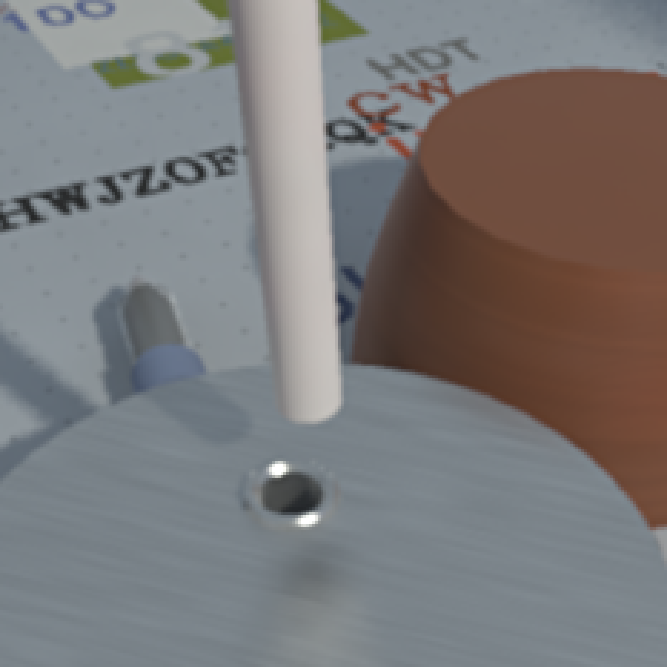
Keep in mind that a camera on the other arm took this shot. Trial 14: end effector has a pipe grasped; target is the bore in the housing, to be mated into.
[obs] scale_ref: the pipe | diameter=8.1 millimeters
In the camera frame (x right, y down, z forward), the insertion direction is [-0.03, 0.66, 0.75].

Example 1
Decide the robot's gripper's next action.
Tilt the pipe's tail end 3° right, pivoting on its tip. Move the pipe 2.6 mm left and 0.6 mm to the near side. Then guide it straight in.

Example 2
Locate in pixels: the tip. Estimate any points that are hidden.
x=308, y=400

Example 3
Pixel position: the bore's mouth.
x=290, y=488

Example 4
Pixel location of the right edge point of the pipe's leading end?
x=341, y=398

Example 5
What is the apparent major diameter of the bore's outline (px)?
64

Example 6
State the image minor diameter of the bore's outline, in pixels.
44

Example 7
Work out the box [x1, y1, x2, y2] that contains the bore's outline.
[258, 467, 322, 511]

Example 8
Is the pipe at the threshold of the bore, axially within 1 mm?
no

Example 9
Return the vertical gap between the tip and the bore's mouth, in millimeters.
14.0

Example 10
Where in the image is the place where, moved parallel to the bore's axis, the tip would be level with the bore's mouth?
x=310, y=485

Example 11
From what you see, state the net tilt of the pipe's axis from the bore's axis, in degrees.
3
